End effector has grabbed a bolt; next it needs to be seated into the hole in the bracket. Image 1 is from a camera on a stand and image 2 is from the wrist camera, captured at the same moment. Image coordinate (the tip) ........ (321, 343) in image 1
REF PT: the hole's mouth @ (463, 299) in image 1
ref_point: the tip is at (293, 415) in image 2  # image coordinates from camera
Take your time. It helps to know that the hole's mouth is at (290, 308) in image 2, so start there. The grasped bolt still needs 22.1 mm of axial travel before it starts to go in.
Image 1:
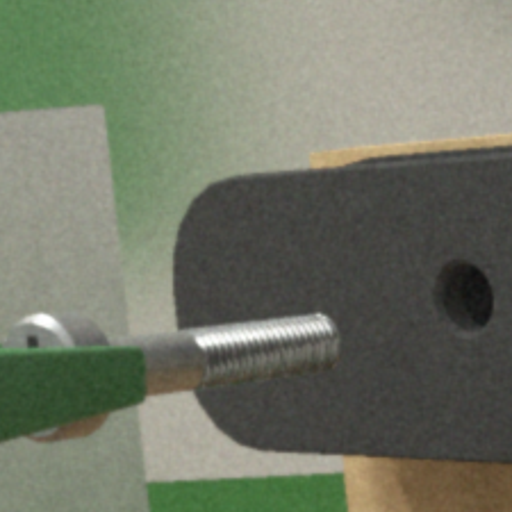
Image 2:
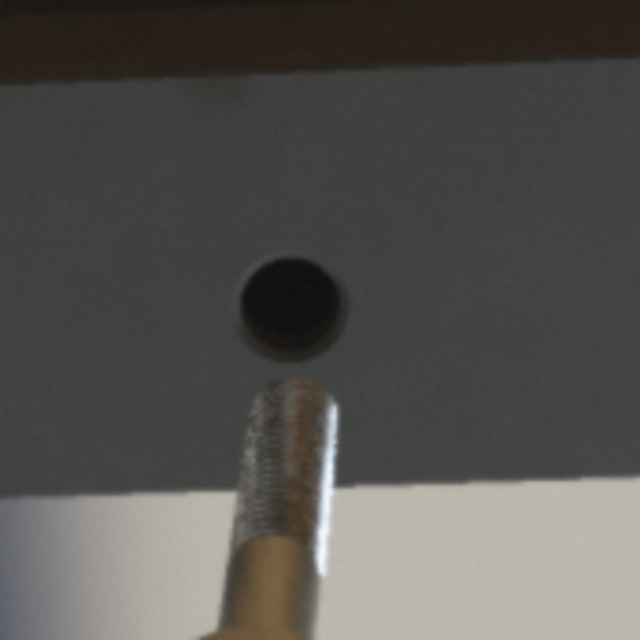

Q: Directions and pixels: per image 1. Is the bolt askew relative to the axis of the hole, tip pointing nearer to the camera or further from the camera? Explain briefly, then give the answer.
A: If it were straight, the bolt would be seen about 47° from end-on
It's seen about 42° from end-on
Its back end leans 47 - 42 = 5° nearer to the camera, so its tip points further from the camera
=> Further
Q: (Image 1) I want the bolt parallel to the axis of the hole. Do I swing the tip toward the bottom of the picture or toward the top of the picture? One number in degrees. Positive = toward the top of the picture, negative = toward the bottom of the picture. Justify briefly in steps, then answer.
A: Tip at (321, 343)
20 mm back along its center line: (181, 361)
If it were straight, that would be at (171, 375)
The difference has a component of 12.5 px toward the top of the picture
At about 10.5 px/mm, that's 12.5 / 10.5 = 1.2 mm
Its back end leans asin(1.2 / 20) = 3° that way, so its tip points toward the bottom of the picture
=> +3
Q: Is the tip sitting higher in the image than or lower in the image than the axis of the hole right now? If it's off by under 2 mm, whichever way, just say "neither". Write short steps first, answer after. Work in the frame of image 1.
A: Tip at (321, 343), hole at (463, 299)
Gap along the axis ≈ 22.1 mm
Pushed straight in, it lands at (465, 311)
Its miss has a component of 12.8 px toward the bottom of the picture
Scale that way ≈ 9.14 px/mm
Offset = 12.8 / 9.14 = 1.4 mm
=> neither
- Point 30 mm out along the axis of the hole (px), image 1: (263, 341)
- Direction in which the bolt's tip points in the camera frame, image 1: [0.63, -0.02, 0.77]
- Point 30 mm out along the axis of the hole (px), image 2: (296, 486)
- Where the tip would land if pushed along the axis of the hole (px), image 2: (289, 290)
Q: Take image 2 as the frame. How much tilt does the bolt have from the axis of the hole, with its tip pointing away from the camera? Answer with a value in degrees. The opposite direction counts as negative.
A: -4
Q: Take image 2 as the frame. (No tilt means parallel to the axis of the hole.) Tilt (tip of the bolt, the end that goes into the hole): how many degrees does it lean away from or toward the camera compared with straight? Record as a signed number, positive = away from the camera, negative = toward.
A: -4°
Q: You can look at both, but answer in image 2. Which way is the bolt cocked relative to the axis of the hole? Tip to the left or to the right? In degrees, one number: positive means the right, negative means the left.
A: +5
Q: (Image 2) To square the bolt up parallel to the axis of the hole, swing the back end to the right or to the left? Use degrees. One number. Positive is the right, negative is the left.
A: +5
